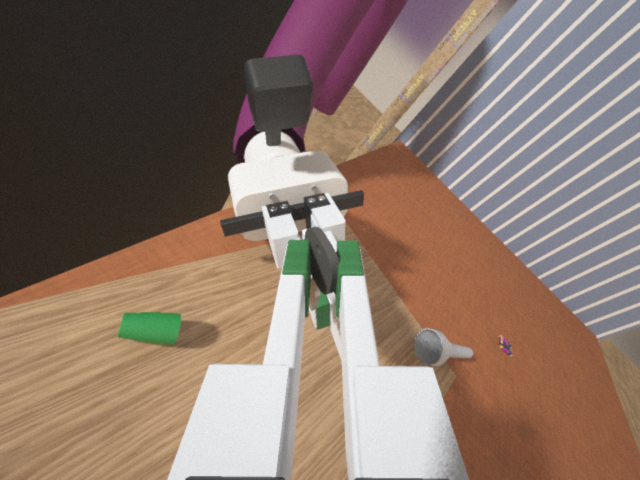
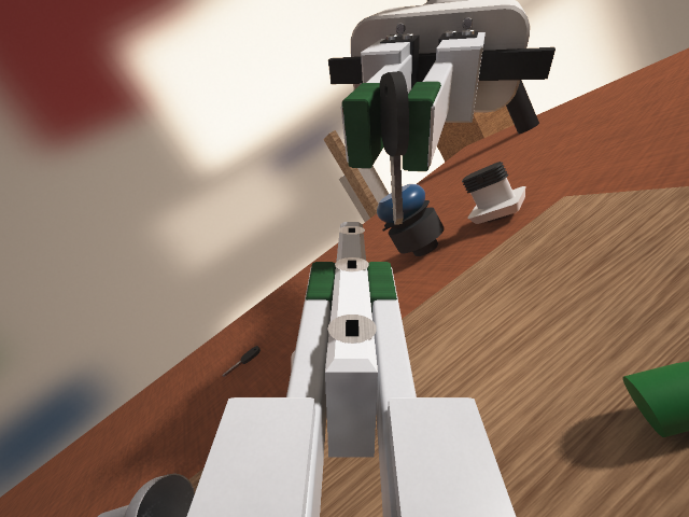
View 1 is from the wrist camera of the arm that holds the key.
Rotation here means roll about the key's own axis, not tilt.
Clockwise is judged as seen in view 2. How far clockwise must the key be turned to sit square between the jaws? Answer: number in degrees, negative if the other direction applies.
+27

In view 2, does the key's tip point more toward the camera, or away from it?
Away

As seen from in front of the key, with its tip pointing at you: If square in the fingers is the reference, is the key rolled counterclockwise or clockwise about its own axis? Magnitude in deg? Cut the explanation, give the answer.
27 degrees clockwise

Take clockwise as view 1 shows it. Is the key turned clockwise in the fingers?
No

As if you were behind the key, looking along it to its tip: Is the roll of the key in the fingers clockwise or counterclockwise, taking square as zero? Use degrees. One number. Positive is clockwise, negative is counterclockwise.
-27
